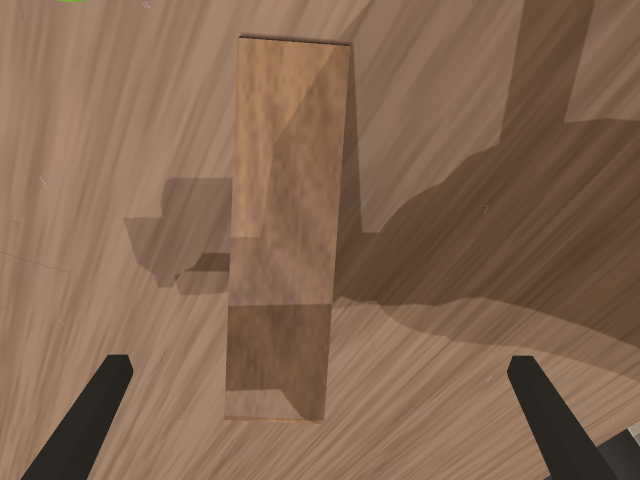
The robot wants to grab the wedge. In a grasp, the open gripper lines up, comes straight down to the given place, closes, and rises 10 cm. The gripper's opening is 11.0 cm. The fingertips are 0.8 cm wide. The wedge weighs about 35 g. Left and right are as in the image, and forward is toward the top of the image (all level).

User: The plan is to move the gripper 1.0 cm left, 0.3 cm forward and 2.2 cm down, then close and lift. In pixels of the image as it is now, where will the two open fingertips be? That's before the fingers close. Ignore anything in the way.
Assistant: [123, 304] and [455, 304]

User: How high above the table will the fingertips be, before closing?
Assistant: 1.0 cm

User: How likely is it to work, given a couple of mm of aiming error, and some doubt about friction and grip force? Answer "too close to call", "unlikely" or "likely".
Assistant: likely

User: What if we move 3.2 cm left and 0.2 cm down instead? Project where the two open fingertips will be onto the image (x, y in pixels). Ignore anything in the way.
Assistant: [24, 356] and [397, 356]

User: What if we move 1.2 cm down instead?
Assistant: [145, 331] and [495, 332]

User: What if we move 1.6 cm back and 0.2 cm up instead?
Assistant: [141, 401] and [499, 402]

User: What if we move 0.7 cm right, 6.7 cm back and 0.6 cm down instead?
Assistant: [198, 465] and [478, 466]
